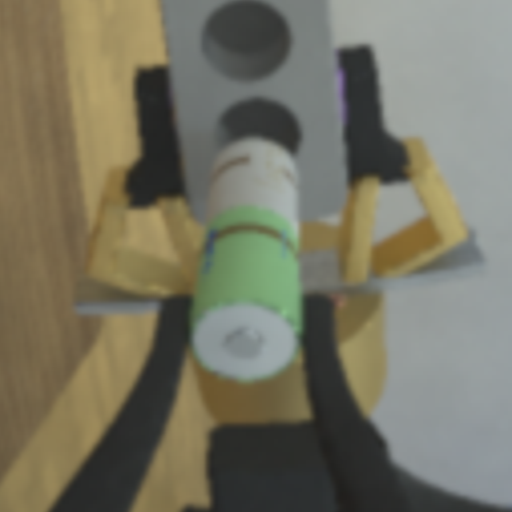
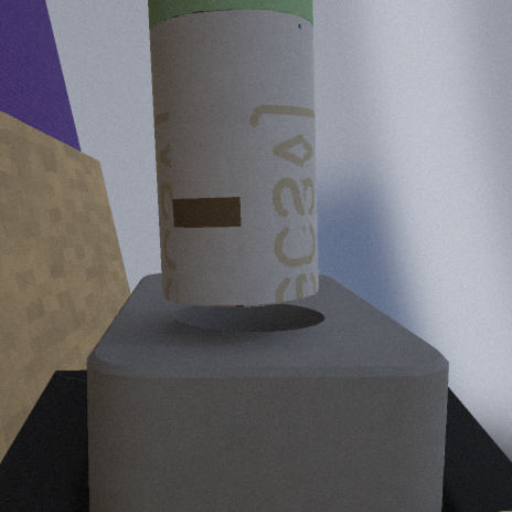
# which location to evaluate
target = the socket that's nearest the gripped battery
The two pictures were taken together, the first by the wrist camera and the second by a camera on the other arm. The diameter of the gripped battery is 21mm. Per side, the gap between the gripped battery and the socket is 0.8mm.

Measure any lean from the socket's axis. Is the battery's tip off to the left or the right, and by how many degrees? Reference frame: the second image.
The right, 3°

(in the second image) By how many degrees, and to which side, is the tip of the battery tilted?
3° to the right

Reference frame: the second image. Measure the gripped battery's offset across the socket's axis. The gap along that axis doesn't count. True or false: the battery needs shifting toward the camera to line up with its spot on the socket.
False

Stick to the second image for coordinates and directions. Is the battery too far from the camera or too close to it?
Too close to the camera, by 8.7 mm.

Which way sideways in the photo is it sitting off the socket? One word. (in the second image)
left

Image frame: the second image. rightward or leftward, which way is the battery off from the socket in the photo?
leftward
